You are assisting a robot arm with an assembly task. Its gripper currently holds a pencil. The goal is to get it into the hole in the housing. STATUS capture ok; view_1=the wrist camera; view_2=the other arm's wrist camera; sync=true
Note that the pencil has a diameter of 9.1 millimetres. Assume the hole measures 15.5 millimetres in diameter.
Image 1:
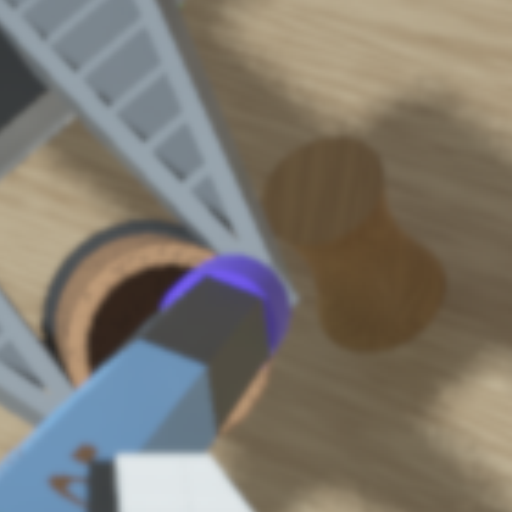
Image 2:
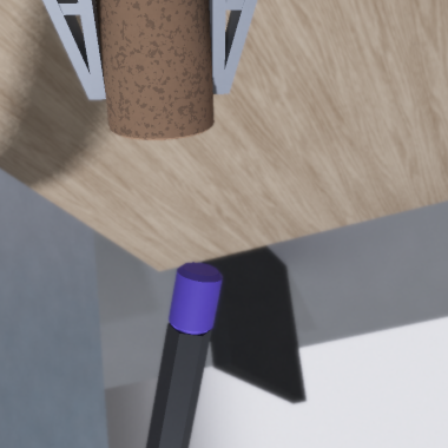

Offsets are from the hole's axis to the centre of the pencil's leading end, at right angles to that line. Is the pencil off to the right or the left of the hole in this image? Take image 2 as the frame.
The right

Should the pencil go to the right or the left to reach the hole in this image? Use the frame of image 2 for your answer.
The left

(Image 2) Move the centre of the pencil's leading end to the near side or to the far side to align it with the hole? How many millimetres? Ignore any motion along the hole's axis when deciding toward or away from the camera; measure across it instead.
far side, 2 mm

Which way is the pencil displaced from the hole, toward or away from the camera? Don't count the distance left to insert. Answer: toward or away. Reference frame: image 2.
toward

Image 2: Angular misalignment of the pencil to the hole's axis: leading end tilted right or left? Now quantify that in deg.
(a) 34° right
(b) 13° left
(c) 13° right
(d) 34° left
c

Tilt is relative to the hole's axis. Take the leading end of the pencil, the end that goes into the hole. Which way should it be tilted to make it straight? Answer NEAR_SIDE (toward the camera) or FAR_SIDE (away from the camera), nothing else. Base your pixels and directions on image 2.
NEAR_SIDE
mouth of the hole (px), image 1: (170, 348)
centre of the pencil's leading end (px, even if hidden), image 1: (234, 309)
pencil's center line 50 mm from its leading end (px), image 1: (138, 424)
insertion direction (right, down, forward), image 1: [0.00, -0.20, 0.98]
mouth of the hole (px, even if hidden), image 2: (162, 125)
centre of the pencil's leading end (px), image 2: (200, 268)
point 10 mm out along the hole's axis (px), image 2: (165, 178)
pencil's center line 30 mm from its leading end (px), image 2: (176, 401)
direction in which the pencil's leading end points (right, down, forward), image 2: [0.20, -0.92, -0.34]
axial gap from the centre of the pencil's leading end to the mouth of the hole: 28 mm
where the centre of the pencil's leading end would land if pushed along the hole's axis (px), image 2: (192, 127)
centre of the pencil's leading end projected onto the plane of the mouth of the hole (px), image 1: (201, 290)

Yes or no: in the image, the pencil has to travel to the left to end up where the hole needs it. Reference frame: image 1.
Yes
